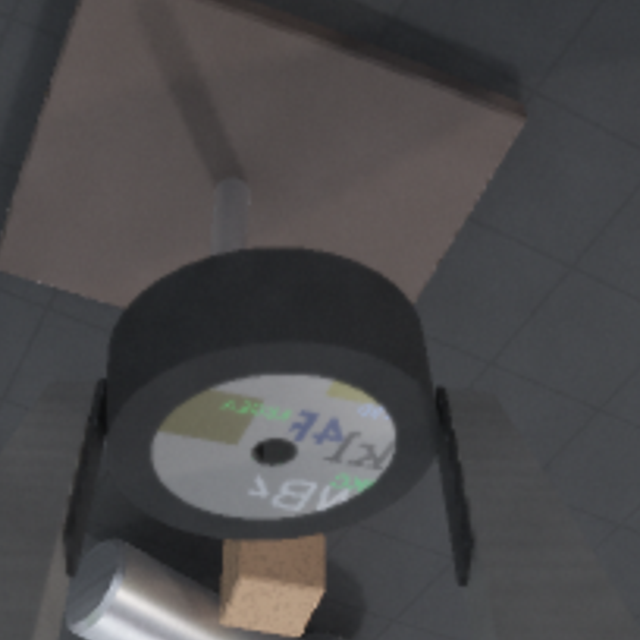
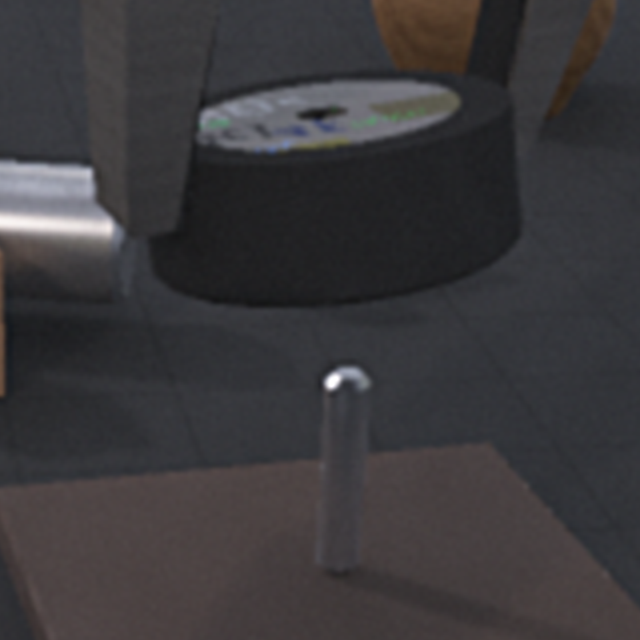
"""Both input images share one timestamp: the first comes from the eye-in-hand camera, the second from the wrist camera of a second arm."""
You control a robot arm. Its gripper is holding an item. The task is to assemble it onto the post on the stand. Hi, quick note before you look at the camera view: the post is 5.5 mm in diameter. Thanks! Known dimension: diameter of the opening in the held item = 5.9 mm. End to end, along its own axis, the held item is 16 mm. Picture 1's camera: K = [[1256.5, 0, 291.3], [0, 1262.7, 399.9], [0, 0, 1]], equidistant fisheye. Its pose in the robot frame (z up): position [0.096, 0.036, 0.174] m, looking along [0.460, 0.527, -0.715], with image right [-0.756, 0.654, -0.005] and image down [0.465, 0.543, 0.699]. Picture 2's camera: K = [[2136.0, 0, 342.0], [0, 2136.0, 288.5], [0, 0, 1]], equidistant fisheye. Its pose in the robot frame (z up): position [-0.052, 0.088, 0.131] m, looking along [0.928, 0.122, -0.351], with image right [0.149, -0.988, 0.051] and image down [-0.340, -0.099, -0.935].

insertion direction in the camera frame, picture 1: [0.00, -0.70, 0.71]
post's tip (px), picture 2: [348, 373]
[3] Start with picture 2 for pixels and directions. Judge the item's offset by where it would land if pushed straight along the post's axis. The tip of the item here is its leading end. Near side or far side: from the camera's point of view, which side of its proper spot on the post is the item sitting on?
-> Near side
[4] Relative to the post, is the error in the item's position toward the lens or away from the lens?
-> Toward the lens
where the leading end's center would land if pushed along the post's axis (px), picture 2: [328, 395]
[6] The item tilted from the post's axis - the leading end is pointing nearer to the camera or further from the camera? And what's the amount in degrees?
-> nearer, 3°
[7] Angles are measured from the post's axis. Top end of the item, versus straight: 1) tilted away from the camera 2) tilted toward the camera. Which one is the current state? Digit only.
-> 1
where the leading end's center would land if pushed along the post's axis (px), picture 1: [268, 270]
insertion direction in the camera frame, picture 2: [-0.05, 0.94, 0.35]
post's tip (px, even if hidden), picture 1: [225, 291]
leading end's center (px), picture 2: [336, 249]
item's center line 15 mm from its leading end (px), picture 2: [322, 120]
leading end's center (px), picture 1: [265, 355]
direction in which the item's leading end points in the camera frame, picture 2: [0.10, 0.95, 0.30]
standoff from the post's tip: 18 mm
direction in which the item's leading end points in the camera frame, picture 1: [-0.08, -0.79, 0.61]
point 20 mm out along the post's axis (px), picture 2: [357, 213]
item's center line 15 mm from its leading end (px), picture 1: [273, 446]
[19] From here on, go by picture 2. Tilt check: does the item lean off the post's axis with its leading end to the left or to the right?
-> right
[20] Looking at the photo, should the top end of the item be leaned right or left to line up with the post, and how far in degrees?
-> Right, 9°
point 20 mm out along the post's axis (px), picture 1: [218, 386]
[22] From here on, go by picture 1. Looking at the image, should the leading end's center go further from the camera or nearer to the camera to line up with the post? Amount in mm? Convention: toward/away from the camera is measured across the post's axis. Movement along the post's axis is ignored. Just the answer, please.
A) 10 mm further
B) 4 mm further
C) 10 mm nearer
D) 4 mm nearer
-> B
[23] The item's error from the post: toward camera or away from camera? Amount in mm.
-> Toward camera, 4 mm.
